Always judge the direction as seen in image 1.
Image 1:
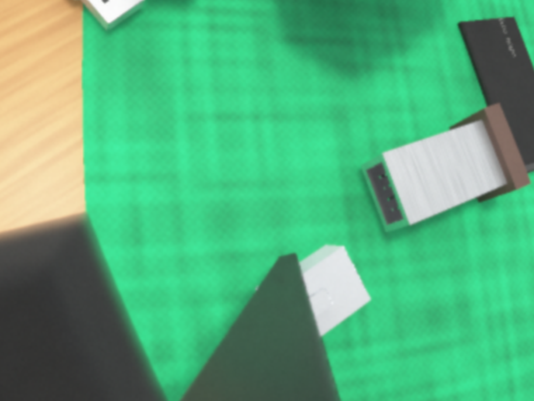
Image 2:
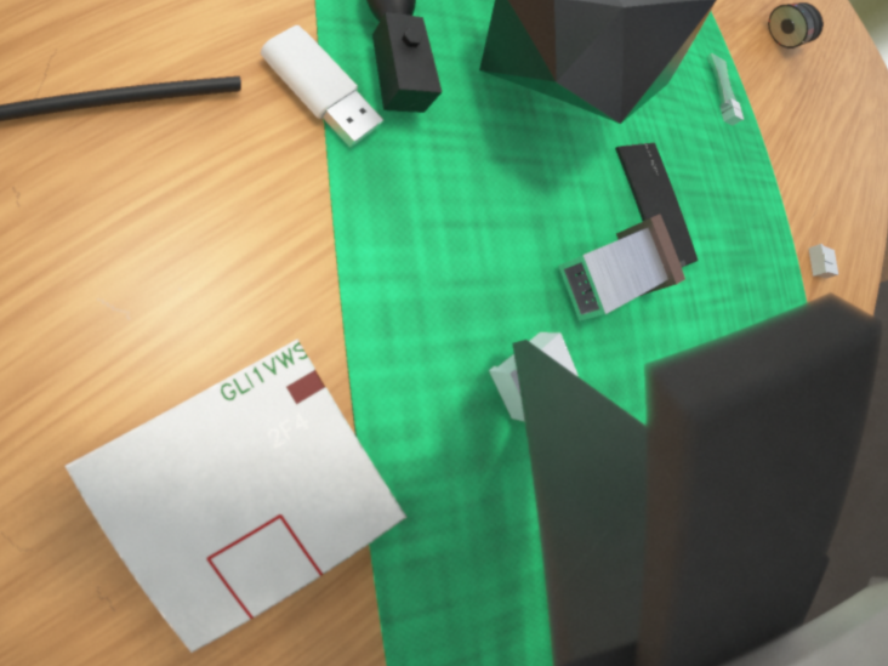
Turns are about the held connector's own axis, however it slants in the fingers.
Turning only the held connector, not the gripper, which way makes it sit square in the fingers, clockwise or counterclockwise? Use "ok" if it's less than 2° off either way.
Clockwise
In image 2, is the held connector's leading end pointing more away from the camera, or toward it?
Away
